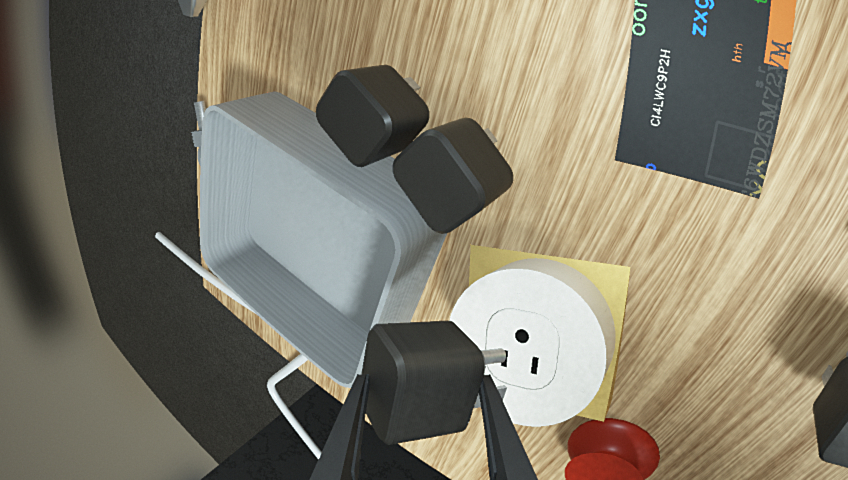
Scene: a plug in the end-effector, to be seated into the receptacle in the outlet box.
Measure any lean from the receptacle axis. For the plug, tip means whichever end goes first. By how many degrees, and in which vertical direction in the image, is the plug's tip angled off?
7° down
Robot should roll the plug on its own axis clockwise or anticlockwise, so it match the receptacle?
anticlockwise
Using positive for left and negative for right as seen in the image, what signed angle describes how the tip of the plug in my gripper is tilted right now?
-30°
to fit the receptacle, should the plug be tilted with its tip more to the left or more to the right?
left
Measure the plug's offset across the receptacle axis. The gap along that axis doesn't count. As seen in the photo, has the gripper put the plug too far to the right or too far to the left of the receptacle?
It has put it too far to the right.
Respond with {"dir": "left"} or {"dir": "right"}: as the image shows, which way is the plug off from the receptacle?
{"dir": "right"}
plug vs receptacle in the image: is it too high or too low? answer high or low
high
